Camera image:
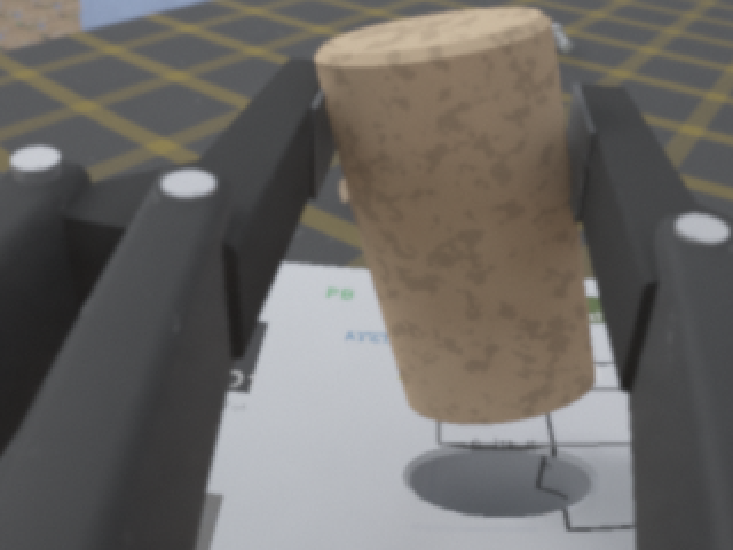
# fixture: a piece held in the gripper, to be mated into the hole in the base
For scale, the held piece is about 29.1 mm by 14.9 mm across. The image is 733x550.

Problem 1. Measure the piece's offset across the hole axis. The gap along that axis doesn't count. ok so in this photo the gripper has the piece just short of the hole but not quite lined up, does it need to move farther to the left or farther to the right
farther to the right
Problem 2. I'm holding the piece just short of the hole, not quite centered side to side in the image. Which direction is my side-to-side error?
Leftward.
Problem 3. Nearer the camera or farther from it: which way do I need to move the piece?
Nearer the camera.
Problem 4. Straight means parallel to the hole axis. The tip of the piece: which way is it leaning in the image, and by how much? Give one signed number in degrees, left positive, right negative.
-14°
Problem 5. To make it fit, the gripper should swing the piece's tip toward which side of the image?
Left
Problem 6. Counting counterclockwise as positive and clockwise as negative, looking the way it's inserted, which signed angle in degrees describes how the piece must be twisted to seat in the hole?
3°
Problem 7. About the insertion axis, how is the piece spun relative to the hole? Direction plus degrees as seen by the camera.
CW 3°
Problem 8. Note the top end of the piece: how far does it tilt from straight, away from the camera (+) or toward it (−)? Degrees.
-3°
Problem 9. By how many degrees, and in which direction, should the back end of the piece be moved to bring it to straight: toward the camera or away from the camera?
3°, away from the camera
